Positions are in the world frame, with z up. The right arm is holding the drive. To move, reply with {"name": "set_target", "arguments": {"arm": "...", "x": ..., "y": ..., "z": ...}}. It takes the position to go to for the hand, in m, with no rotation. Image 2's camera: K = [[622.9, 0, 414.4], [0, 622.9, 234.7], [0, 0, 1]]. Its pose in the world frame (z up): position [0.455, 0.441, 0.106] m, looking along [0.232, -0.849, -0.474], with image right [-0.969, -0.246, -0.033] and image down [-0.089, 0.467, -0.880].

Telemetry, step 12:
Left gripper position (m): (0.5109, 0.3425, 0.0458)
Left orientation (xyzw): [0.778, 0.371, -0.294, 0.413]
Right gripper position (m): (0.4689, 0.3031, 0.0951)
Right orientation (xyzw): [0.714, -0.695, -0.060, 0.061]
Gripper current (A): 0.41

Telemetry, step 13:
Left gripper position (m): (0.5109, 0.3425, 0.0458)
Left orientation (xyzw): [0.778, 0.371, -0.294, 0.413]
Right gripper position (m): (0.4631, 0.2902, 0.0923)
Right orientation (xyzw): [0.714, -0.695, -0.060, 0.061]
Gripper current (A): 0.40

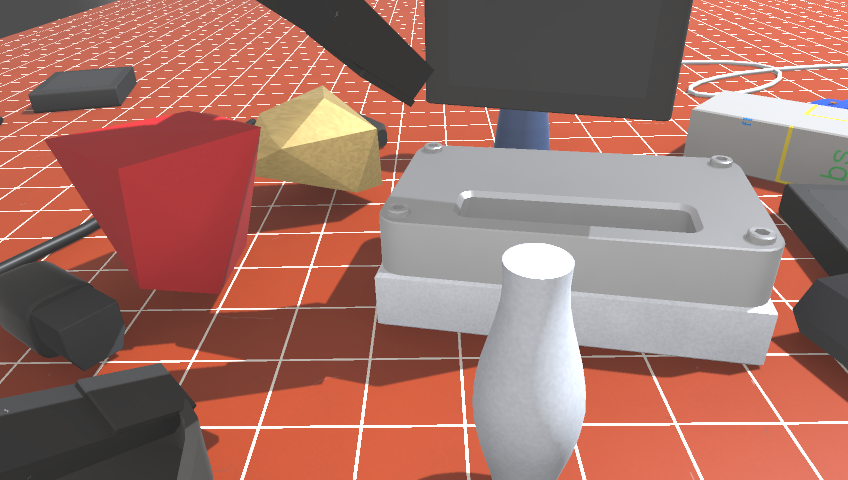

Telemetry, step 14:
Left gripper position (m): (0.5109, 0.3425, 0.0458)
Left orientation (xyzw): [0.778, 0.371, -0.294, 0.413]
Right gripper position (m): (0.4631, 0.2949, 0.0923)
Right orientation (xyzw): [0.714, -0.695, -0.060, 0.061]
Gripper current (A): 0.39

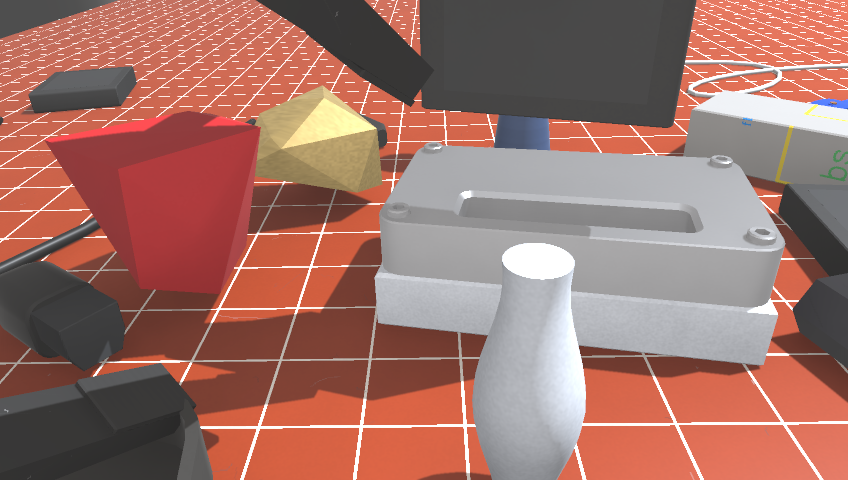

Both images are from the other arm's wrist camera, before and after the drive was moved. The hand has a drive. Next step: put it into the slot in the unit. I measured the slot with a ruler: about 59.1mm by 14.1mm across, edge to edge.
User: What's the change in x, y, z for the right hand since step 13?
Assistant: (0.0000, 0.0047, 0.0000)

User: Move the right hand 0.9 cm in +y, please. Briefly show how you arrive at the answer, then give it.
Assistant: Now at (0.4631, 0.2949, 0.0923)
Move by (0.0000, 0.0090, 0.0000)
x: 0.4631 + 0.0000 = 0.4631
y: 0.2949 + 0.0090 = 0.3039
z: 0.0923 + 0.0000 = 0.0923
So: {"name": "set_target", "arguments": {"arm": "right", "x": 0.4631, "y": 0.3039, "z": 0.0923}}
